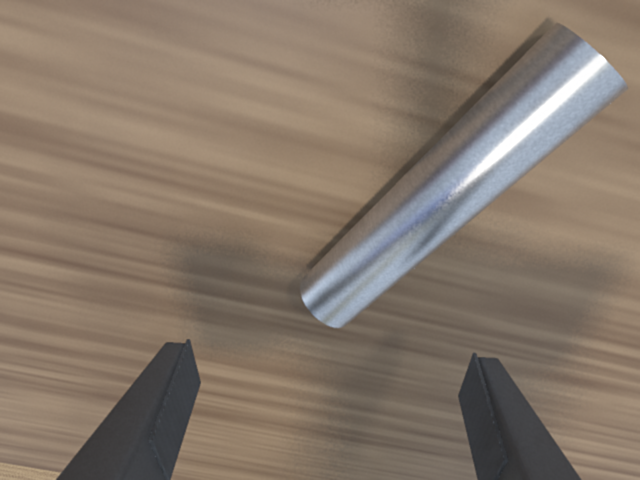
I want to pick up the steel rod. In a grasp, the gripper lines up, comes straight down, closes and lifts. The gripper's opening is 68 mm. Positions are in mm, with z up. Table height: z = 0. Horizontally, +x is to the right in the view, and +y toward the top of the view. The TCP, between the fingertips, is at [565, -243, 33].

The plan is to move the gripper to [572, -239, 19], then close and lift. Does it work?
No
